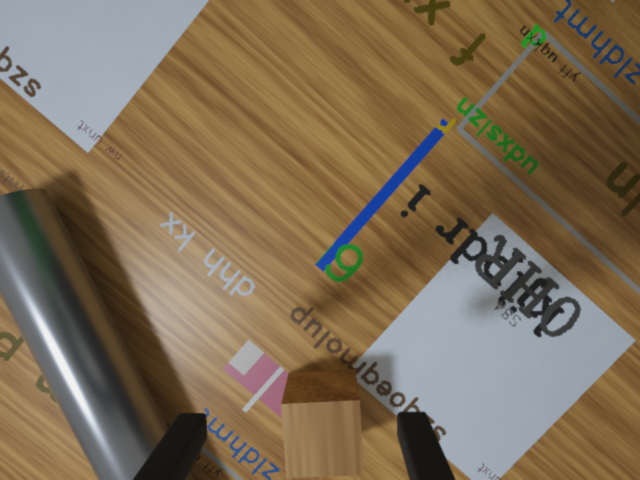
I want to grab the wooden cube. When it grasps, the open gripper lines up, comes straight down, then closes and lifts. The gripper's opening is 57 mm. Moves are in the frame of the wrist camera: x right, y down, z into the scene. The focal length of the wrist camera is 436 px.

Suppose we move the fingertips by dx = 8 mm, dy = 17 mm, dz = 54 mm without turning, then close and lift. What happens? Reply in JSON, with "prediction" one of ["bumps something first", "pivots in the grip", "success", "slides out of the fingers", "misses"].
{"prediction": "success"}
